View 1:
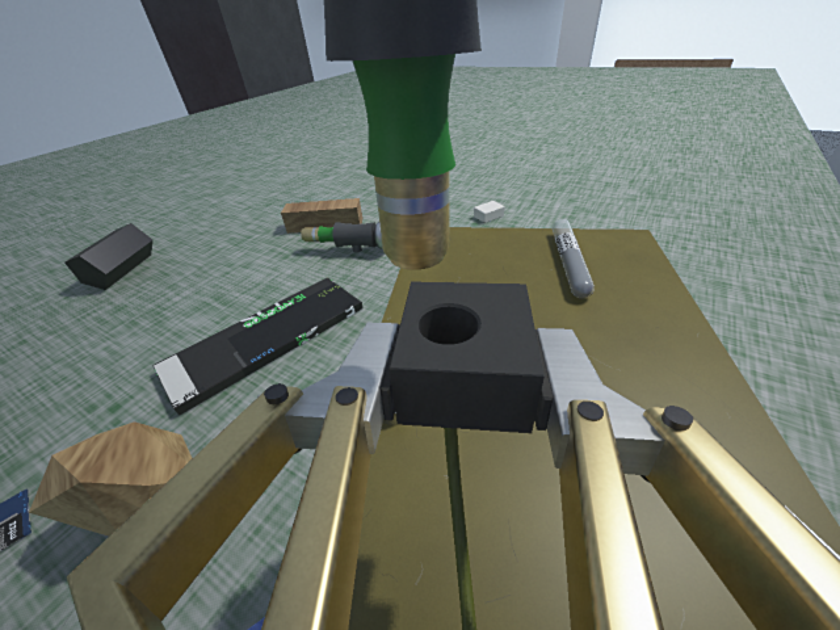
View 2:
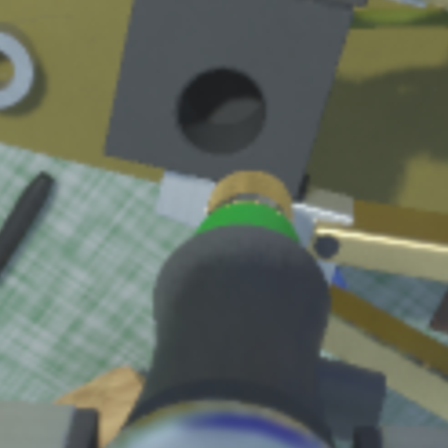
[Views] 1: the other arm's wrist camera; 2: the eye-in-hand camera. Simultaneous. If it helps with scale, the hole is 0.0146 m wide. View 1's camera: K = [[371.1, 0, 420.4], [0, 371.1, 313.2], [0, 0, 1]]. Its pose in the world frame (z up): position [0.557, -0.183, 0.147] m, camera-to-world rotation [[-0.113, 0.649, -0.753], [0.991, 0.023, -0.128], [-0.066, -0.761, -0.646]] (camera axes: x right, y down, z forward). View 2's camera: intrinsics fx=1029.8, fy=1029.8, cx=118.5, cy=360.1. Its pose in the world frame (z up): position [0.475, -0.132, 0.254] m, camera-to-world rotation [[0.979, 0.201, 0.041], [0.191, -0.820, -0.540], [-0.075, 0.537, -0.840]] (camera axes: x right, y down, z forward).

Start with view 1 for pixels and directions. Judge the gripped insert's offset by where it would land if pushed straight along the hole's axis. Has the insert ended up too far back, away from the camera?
No

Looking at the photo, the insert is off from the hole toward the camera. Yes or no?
Yes

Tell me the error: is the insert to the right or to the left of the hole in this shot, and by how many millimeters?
To the left, 6.2 millimeters

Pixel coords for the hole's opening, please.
(448, 322)

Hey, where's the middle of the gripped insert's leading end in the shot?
(416, 256)

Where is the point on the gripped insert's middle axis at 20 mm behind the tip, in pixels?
(409, 146)

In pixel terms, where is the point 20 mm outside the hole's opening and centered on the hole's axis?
(447, 248)

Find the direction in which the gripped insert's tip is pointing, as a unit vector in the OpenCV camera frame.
[0.05, 0.81, 0.59]

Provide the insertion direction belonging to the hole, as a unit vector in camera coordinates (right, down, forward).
[0.05, 0.79, 0.61]

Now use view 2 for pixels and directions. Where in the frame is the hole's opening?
(221, 114)

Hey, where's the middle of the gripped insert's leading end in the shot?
(250, 205)

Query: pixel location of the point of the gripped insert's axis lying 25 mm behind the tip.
(243, 280)

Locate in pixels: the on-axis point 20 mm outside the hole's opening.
(216, 156)

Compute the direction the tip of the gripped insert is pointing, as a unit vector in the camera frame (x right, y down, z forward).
[0.15, -0.52, 0.84]

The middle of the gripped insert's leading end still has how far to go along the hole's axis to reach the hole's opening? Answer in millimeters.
21.7 mm

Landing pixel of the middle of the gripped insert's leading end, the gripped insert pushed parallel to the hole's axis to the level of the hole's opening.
(252, 154)

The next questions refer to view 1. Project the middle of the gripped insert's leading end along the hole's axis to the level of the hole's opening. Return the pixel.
(422, 339)

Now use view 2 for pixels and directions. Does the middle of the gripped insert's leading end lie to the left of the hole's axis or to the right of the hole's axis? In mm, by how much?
5.5 mm right

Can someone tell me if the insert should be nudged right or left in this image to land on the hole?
It should be nudged left.

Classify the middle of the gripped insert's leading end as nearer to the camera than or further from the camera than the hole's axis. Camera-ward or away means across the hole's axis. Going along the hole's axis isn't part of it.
Further

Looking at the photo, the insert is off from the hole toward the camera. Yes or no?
No
